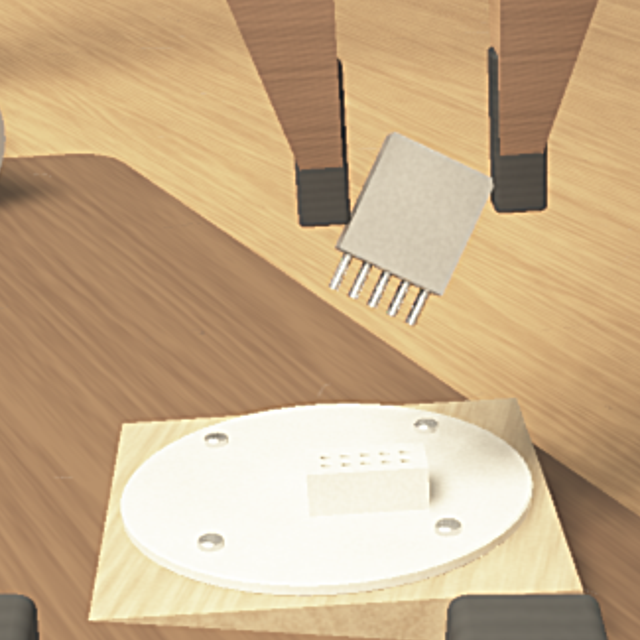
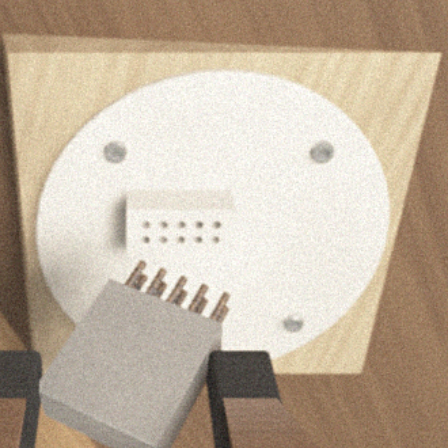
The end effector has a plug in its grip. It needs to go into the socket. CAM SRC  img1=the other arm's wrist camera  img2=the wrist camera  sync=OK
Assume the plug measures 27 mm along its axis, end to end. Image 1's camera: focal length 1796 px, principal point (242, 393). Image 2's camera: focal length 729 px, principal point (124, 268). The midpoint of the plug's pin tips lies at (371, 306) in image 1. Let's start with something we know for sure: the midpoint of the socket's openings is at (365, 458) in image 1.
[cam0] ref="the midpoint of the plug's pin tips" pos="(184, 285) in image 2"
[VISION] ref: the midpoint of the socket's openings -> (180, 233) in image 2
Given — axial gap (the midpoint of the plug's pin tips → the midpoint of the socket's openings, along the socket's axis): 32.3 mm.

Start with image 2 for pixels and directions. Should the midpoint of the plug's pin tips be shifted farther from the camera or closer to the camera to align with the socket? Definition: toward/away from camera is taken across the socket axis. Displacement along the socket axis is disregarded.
Farther
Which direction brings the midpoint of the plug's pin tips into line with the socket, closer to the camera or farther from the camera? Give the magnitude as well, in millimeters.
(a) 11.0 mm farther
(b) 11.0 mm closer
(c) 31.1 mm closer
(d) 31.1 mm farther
a
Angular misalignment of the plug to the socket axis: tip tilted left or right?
Right
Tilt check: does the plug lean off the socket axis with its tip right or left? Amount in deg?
31.2° right
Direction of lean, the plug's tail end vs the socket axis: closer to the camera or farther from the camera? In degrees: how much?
15.4° farther
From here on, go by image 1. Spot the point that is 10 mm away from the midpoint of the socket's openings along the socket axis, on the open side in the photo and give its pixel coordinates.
(362, 406)
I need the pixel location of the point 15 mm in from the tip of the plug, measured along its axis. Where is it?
(410, 223)
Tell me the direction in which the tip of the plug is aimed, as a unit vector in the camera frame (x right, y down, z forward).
[-0.42, 0.91, 0.06]
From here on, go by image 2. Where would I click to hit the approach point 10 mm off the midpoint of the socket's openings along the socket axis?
(183, 261)
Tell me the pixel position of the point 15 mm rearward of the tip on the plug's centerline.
(138, 361)
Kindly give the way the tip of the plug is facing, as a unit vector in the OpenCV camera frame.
[0.48, -0.72, 0.51]
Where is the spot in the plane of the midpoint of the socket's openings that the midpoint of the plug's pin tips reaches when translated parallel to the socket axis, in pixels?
(172, 185)
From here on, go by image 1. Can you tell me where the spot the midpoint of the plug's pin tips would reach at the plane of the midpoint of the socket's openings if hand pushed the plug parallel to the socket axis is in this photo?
(380, 483)
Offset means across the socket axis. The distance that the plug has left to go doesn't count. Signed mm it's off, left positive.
-2.4 mm
